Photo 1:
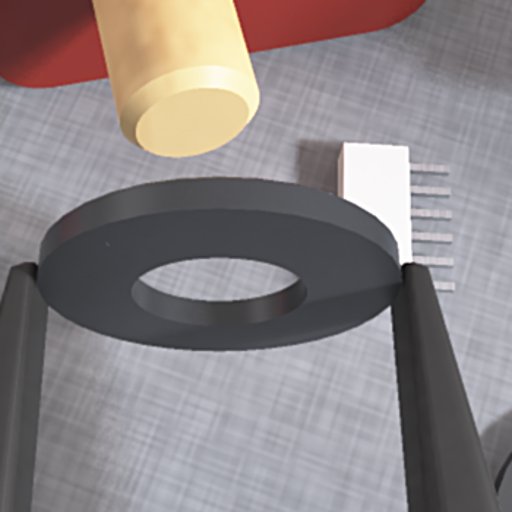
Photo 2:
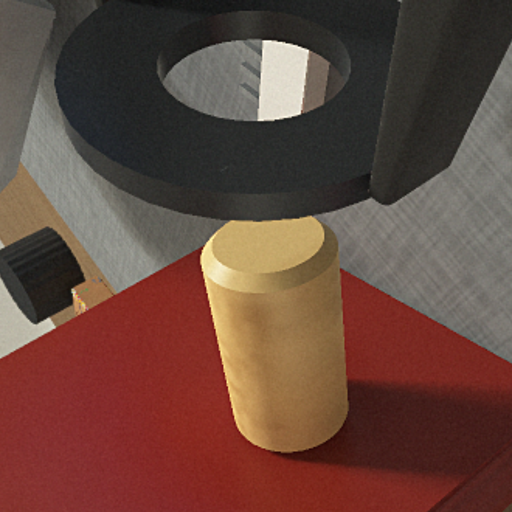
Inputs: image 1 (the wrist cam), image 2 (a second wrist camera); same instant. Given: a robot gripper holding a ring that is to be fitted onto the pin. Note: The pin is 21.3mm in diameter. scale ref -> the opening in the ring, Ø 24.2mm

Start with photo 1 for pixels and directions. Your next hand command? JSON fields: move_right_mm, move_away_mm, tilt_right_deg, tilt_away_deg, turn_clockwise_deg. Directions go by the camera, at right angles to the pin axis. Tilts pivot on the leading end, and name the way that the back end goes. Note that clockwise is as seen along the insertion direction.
{"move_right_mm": 1.3, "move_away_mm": 0.1, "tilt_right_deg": 13, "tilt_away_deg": 3, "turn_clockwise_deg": 0}
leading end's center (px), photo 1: [219, 268]
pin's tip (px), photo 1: [193, 124]
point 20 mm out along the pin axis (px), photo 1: [223, 244]
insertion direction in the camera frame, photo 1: [-0.22, -0.93, 0.30]
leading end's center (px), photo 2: [253, 91]
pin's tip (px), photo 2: [267, 239]
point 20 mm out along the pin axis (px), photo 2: [250, 113]
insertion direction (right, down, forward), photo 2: [0.13, 0.72, 0.68]
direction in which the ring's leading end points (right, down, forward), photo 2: [0.00, 0.59, 0.81]
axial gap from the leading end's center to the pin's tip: 23.4 mm
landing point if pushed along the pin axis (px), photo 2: [273, 242]
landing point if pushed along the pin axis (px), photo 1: [184, 126]
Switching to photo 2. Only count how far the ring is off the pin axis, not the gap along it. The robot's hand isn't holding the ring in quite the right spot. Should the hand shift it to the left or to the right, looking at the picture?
It should shift it to the left.
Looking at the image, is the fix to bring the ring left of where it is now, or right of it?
The fix is to bring it left.
